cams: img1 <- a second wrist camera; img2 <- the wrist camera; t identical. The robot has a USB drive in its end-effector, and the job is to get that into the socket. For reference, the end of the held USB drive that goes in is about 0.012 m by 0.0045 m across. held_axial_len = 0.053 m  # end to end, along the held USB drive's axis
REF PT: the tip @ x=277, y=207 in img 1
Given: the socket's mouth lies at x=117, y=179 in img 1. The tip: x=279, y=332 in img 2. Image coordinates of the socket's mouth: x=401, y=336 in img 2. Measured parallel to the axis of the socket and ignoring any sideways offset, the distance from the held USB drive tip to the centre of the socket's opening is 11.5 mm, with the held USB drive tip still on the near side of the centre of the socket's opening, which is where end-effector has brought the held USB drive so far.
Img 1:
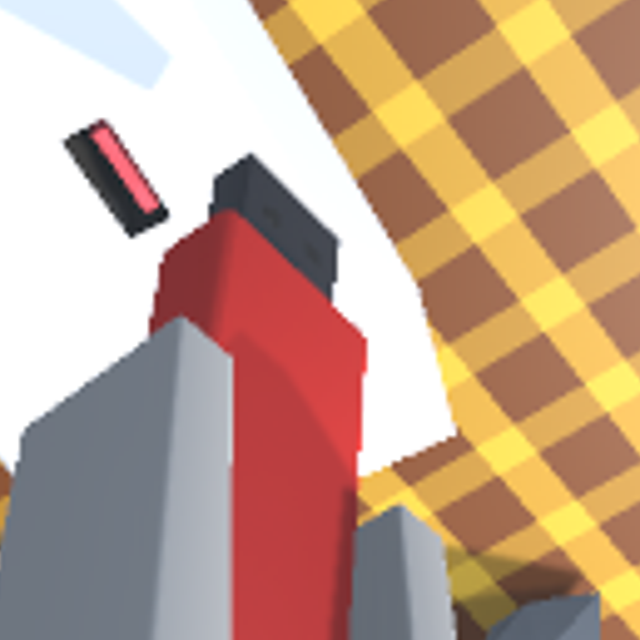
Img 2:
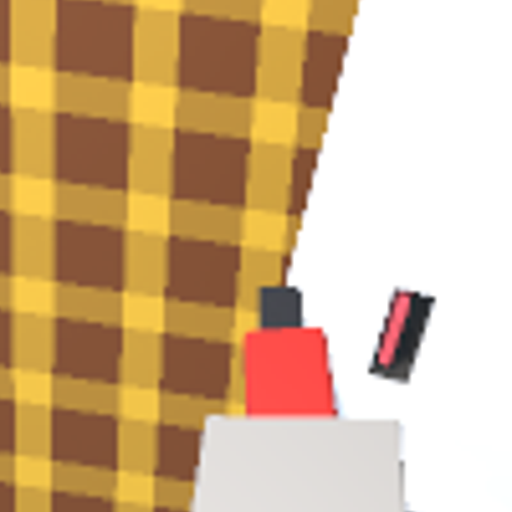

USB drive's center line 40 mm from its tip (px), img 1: x=236, y=542
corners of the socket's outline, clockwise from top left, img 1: x=59, y=141, x=105, y=116, x=174, y=217, x=129, y=240
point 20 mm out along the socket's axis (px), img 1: x=123, y=301
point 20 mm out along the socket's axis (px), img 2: x=389, y=438
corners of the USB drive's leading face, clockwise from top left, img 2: x=257, y=286, x=300, y=284, x=300, y=377, x=259, y=379
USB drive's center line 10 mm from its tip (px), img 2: x=284, y=388
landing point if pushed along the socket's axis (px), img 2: x=292, y=279
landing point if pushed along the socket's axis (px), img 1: x=266, y=141

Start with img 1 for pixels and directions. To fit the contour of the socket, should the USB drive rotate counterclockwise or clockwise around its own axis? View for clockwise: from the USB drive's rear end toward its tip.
clockwise

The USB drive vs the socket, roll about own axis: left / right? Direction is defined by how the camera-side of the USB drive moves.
left

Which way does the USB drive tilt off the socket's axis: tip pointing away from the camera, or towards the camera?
towards

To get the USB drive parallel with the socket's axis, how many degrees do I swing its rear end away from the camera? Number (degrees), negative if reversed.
-4.9

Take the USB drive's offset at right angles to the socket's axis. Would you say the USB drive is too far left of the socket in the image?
No

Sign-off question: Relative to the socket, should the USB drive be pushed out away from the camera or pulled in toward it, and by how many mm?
Out away from the camera, 2 mm

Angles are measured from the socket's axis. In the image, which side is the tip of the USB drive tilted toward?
Right

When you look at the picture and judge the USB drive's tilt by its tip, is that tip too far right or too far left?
The tip is too far right.
